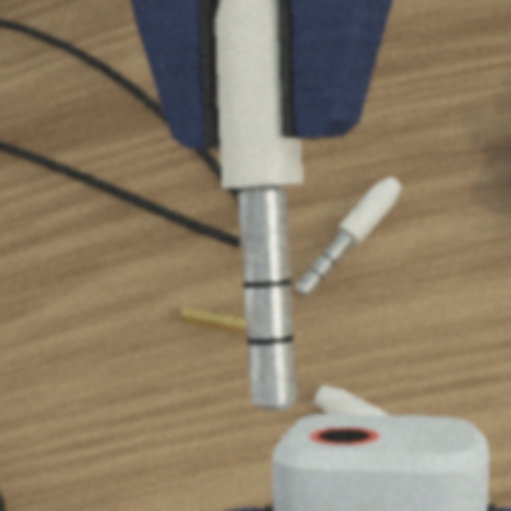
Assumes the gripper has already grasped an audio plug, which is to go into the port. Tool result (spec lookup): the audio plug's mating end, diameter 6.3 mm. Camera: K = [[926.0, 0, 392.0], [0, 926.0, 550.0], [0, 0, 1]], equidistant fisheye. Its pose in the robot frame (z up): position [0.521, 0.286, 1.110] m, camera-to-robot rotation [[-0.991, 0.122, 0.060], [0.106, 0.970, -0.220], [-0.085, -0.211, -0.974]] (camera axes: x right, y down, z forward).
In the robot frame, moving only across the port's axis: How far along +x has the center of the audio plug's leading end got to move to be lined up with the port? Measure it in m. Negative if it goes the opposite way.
-0.0097

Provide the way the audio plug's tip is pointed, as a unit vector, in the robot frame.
[0.11, 0.83, -0.55]

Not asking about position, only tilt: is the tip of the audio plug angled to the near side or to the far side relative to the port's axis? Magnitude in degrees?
Near side, 1.5°

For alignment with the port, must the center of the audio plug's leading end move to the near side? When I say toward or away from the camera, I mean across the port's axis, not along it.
Yes

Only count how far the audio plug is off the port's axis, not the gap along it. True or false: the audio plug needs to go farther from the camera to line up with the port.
False

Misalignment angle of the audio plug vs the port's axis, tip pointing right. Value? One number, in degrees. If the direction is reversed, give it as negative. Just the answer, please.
2.3

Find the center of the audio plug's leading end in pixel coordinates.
[274, 406]

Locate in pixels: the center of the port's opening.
[344, 436]

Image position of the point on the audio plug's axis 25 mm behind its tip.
[264, 222]

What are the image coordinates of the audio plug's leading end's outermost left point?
[258, 407]

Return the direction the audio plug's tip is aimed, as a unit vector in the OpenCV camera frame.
[0.03, 0.93, 0.36]

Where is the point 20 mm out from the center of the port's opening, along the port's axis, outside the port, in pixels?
[344, 285]

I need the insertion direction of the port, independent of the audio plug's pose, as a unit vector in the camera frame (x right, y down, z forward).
[-0.01, 0.92, 0.38]
